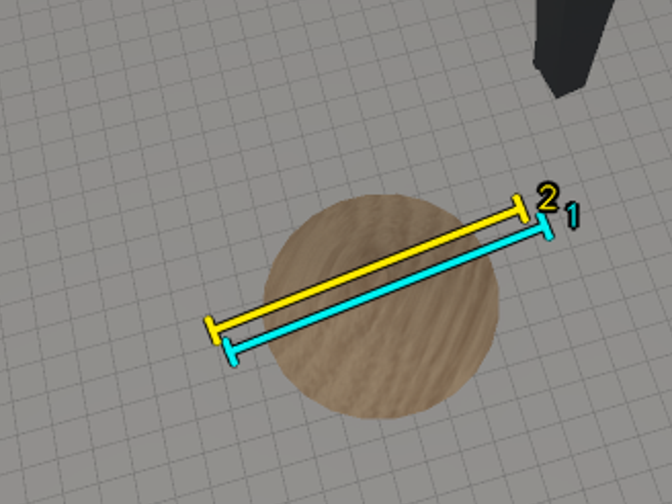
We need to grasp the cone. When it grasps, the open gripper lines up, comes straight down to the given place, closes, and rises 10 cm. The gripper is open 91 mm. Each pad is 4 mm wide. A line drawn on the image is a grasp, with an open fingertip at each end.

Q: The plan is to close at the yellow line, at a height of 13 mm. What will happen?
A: It slips out of the fingers as they lift.
